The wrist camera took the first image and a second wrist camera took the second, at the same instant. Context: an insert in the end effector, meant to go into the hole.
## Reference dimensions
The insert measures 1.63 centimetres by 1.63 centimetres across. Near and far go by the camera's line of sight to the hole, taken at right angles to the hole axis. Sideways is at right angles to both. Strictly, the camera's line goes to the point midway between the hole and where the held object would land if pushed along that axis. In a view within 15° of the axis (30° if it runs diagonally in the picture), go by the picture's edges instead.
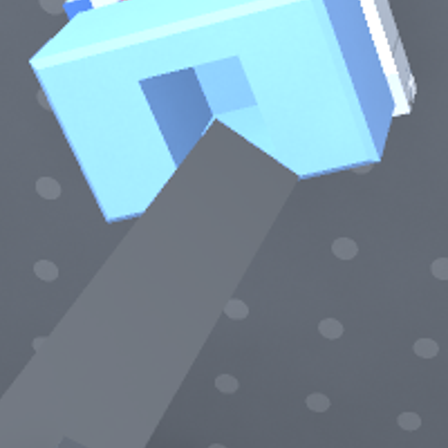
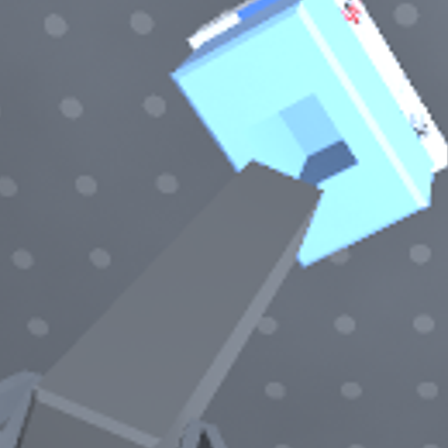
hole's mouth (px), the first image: (207, 116)
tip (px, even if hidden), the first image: (236, 177)
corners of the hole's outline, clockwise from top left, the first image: (137, 80), (237, 54), (276, 150), (179, 173)
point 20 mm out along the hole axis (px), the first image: (174, 171)
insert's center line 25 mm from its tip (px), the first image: (178, 263)
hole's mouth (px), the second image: (300, 147)
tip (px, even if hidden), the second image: (276, 206)
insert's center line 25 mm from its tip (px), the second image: (238, 256)
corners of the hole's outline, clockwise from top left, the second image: (241, 131), (313, 92), (359, 163), (288, 199)
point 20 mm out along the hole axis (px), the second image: (281, 187)
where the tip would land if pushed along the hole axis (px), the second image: (287, 182)
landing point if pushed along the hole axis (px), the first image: (252, 144)
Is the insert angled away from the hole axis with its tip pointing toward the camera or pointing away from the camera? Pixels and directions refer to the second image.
away
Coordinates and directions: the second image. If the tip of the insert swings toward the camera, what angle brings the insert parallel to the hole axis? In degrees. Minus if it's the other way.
3.4
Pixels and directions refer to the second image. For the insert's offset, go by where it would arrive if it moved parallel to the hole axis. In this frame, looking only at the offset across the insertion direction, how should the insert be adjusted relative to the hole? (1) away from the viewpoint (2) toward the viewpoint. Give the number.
2
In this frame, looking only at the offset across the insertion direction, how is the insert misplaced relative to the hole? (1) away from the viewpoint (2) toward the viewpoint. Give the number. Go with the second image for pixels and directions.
1
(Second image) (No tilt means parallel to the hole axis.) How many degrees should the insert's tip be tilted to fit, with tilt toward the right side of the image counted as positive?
-5.3°
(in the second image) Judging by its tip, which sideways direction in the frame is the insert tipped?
Right
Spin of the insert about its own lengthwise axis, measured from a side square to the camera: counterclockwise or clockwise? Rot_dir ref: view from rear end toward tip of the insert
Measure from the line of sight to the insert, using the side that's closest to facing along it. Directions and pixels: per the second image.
counterclockwise
